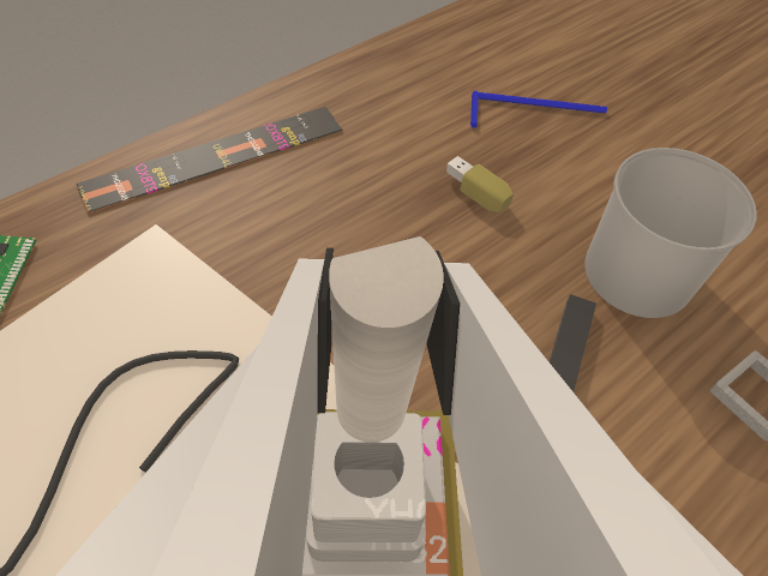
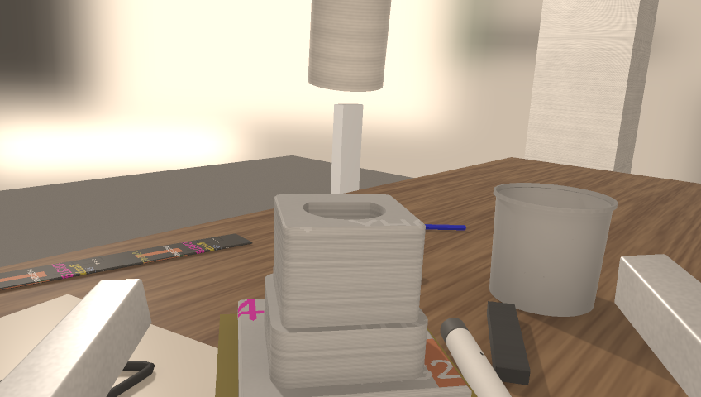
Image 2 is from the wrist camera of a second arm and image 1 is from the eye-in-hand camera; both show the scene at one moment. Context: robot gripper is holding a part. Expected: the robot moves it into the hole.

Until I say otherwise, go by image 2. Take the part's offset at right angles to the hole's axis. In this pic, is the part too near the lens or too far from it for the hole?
Too far

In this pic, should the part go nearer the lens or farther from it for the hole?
Nearer

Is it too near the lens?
No

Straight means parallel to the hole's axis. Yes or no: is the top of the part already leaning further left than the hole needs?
no

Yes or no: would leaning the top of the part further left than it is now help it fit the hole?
yes

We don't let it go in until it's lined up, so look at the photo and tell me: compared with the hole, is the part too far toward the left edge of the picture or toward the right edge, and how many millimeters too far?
Toward the left edge, 1.0 mm

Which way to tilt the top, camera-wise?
Away from the camera.
